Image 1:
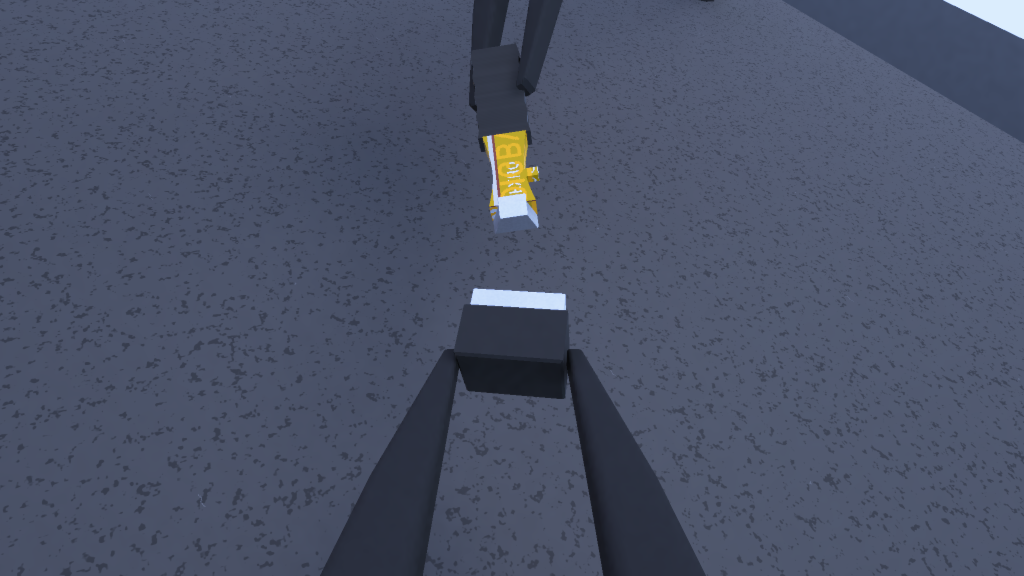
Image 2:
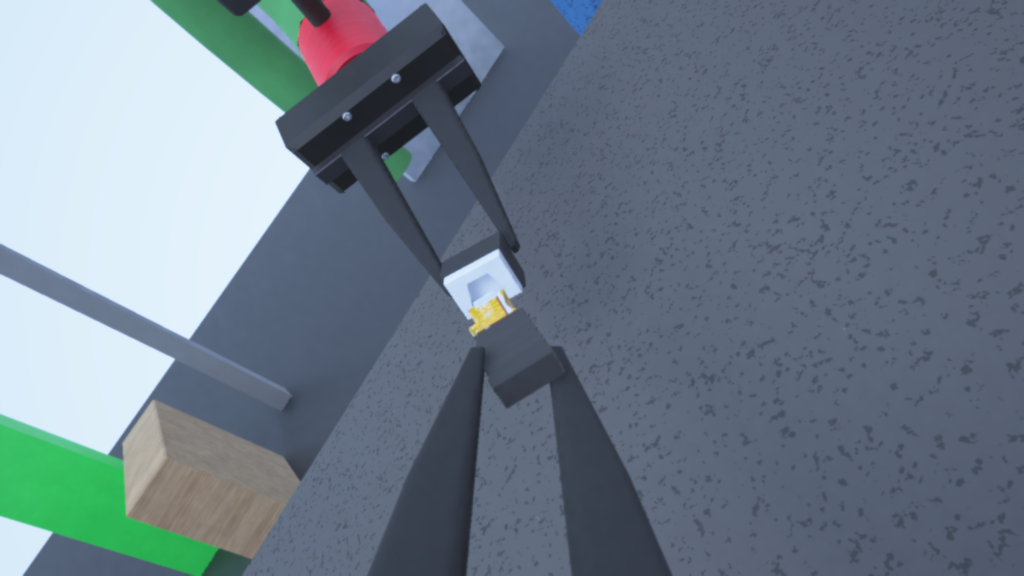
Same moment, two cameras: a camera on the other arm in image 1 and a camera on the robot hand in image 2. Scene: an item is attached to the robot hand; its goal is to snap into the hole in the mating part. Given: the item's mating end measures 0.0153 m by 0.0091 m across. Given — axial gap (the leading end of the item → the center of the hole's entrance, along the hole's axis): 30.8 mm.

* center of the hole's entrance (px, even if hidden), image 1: (521, 309)
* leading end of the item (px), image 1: (515, 223)
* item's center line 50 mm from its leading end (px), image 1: (502, 113)
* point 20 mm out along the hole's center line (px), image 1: (529, 259)
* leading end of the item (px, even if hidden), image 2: (489, 305)
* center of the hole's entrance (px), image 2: (483, 288)
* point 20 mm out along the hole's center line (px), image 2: (483, 309)
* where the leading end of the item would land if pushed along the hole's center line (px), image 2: (488, 272)
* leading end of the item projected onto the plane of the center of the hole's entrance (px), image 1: (501, 299)
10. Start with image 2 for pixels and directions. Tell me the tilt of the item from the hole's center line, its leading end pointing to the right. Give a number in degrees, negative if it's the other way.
-7
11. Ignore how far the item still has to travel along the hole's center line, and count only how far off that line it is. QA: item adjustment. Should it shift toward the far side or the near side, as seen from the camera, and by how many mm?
Far side, 7 mm
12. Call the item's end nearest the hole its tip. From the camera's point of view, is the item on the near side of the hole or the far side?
The near side.
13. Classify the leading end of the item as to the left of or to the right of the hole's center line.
right
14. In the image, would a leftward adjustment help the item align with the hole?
Yes
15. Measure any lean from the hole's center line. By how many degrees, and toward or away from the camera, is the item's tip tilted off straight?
13 degrees, away from the camera.
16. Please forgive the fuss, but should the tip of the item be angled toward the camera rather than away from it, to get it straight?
Yes
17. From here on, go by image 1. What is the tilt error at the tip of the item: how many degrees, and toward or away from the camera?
6° away from the camera
